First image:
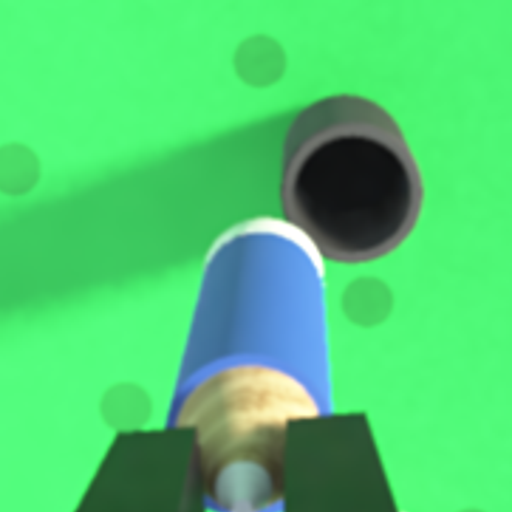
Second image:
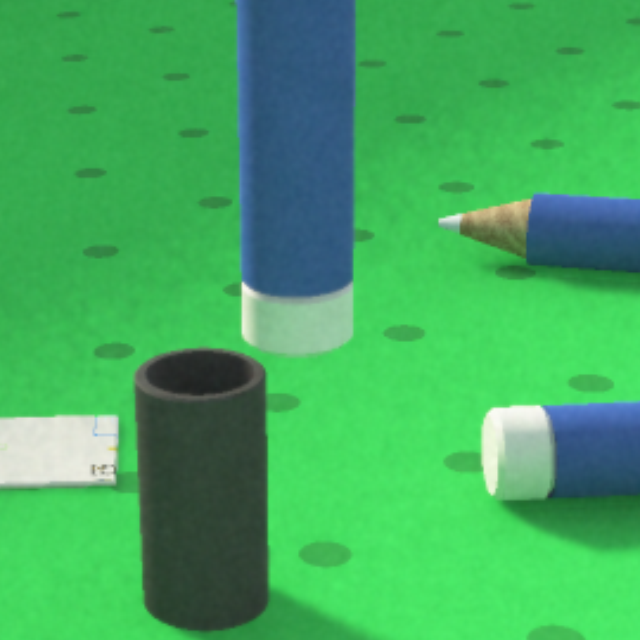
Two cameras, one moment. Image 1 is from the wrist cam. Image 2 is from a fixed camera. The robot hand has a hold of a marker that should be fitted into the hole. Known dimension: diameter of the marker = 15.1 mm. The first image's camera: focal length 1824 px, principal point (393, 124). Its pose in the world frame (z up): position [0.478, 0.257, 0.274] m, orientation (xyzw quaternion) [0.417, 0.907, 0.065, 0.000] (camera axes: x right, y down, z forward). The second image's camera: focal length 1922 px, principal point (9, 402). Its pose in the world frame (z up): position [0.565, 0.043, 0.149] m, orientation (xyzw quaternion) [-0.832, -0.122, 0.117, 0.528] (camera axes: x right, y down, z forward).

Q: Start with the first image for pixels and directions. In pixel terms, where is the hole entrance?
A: (352, 194)

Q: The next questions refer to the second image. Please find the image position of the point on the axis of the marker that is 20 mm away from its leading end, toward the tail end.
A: (296, 200)

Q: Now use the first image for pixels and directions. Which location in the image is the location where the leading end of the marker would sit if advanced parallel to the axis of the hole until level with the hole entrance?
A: (264, 265)

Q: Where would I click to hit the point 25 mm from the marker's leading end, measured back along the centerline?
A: (259, 320)

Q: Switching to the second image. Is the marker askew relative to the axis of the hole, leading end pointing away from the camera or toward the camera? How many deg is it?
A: 0 deg

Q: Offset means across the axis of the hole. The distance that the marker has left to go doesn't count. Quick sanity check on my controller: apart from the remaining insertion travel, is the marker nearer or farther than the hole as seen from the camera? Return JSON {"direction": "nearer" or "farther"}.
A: {"direction": "nearer"}

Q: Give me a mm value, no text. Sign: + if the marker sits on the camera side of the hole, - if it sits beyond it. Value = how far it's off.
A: 5.9

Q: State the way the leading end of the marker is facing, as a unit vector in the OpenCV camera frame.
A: [0.07, 0.91, 0.42]

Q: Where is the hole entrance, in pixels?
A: (199, 372)

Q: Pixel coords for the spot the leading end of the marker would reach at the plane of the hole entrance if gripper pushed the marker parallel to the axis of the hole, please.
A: (297, 388)

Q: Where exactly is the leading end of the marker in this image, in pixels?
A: (297, 338)

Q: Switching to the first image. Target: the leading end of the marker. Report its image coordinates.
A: (263, 276)

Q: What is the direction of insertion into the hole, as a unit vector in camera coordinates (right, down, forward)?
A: [-0.05, -0.12, 0.99]

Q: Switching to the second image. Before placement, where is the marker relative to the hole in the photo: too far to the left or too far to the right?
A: It's too far to the right.

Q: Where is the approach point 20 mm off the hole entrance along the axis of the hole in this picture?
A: (196, 240)
